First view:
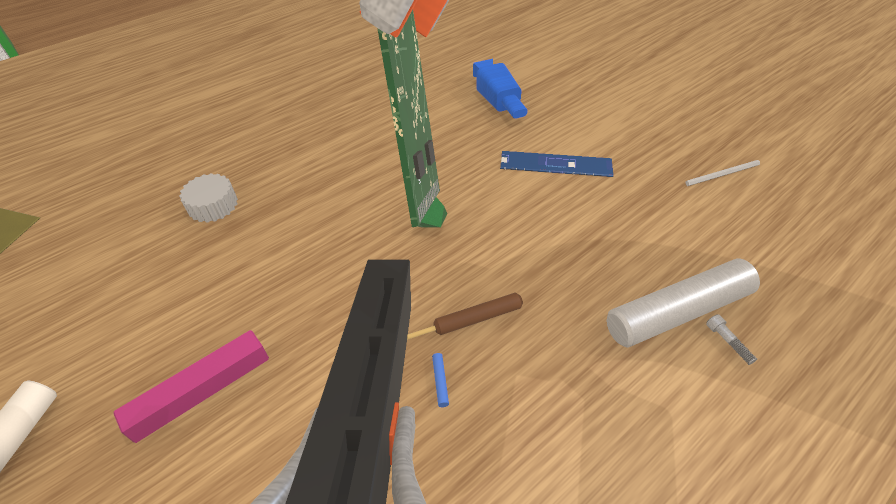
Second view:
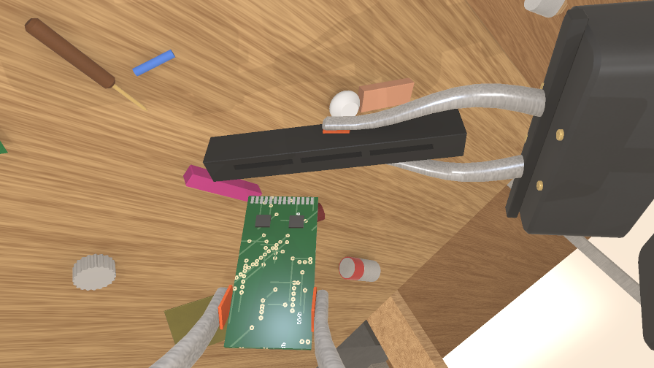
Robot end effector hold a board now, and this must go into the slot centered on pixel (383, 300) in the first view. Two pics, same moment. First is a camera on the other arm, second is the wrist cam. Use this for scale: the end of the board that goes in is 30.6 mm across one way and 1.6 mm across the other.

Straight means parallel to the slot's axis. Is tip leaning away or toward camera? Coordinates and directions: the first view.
toward
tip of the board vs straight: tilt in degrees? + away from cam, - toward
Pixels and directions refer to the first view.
-3.3°
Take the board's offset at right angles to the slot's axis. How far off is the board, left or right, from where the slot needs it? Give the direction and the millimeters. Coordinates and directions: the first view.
13.5 mm right
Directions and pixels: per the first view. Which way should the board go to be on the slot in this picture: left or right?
left
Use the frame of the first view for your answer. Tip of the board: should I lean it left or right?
Left.
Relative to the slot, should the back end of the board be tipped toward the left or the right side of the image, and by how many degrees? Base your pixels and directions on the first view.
Toward the right side, 7.7 degrees
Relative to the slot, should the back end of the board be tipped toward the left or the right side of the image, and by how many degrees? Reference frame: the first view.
Toward the right side, 7.7 degrees
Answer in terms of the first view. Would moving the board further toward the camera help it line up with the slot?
No
